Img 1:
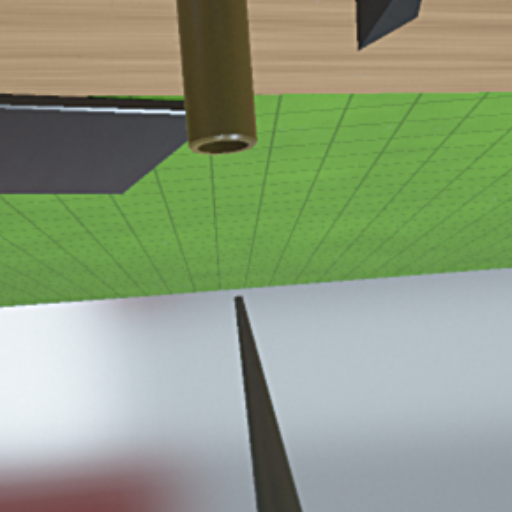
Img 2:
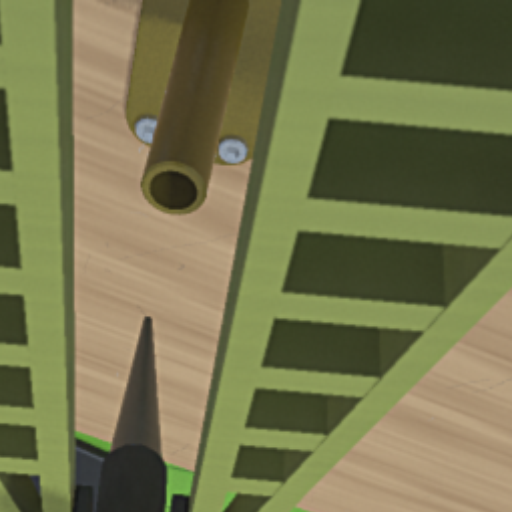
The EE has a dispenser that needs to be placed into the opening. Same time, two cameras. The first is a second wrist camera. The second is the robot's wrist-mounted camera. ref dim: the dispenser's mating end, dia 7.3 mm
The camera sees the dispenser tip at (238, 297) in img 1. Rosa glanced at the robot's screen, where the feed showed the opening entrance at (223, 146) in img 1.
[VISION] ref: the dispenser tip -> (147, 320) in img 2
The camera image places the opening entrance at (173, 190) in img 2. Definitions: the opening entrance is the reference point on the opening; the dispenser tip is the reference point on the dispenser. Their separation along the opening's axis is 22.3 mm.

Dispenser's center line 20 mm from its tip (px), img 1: (260, 413)
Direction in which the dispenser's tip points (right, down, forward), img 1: [-0.18, -0.95, 0.25]
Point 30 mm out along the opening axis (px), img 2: (137, 335)
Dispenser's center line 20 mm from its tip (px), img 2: (141, 390)
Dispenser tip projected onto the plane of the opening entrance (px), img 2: (173, 216)
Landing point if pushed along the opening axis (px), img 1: (227, 154)
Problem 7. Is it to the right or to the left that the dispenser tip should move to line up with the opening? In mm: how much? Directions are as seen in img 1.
0.5 mm left
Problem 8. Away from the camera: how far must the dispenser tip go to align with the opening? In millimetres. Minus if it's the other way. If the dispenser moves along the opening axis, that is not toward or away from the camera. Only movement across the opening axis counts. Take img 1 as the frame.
-5.3
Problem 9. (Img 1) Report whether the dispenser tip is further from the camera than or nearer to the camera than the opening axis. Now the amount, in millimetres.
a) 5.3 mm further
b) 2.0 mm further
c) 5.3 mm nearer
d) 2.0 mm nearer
a
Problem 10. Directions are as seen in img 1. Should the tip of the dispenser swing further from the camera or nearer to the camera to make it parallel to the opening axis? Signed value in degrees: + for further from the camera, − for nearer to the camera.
-21
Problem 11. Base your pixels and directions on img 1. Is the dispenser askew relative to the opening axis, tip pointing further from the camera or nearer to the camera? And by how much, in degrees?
21 deg further
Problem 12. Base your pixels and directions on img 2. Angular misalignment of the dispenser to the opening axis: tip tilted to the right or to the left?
Left
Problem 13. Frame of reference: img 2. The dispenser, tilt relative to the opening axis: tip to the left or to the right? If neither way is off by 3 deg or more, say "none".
Left
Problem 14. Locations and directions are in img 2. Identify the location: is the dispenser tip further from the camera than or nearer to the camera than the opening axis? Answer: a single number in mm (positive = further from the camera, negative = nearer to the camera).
+5.2
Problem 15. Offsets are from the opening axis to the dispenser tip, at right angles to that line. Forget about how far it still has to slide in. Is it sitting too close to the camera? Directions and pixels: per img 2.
No
